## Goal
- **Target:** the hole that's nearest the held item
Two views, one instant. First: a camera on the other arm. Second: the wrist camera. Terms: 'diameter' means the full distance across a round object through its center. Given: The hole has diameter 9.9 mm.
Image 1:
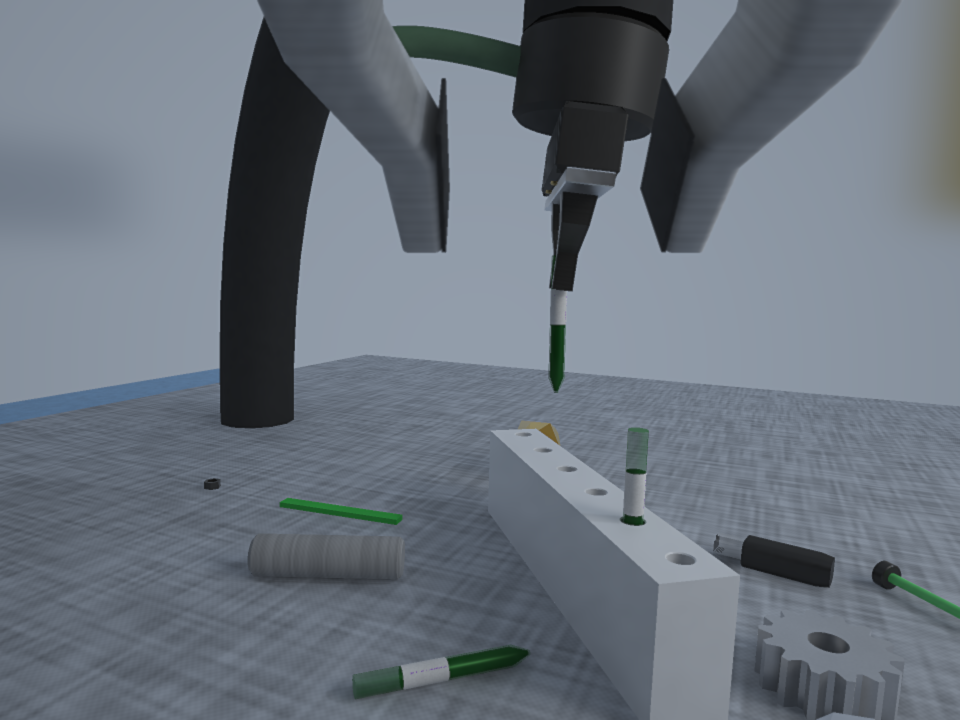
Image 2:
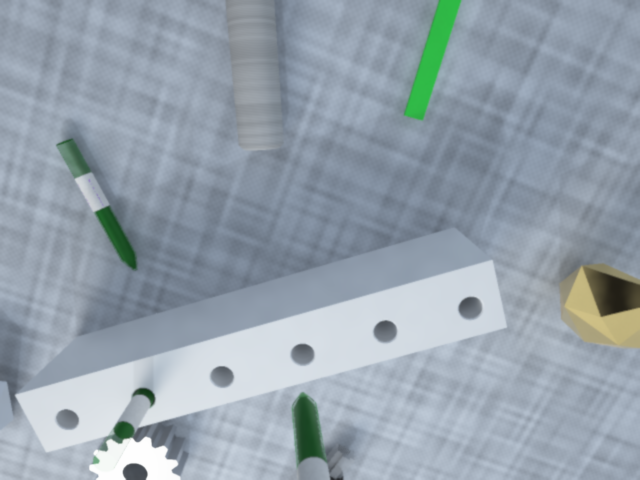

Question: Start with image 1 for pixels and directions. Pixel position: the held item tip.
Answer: (556, 392)

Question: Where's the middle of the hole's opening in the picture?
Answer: (566, 468)

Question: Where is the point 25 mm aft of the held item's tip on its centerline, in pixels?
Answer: (557, 343)

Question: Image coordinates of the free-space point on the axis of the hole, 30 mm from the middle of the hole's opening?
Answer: (569, 411)

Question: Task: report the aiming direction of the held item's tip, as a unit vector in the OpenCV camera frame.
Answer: [-0.02, 1.00, 0.03]

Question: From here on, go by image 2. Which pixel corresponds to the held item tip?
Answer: (302, 394)

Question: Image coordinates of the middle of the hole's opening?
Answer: (302, 354)

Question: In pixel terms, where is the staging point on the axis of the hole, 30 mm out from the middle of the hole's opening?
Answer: (300, 396)

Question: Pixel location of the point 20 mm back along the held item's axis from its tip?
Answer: (307, 434)

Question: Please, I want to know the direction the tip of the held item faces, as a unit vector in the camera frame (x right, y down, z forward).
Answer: [-0.11, -0.26, 0.96]

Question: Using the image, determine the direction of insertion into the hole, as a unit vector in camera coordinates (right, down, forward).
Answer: [0.00, -0.27, 0.96]

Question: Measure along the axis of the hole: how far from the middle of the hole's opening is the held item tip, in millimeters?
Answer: 39.2 mm

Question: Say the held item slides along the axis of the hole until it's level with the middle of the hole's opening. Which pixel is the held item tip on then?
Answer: (305, 339)

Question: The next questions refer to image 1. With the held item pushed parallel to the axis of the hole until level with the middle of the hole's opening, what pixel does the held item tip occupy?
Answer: (552, 467)

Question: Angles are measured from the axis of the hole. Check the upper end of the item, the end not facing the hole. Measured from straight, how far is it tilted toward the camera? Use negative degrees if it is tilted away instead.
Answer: -6°

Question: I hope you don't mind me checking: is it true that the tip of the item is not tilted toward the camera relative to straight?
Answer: No

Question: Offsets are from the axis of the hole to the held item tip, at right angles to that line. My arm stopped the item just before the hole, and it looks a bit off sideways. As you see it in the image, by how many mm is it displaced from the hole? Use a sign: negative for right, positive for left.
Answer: +7.1 mm

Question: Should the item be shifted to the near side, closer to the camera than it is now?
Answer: Yes
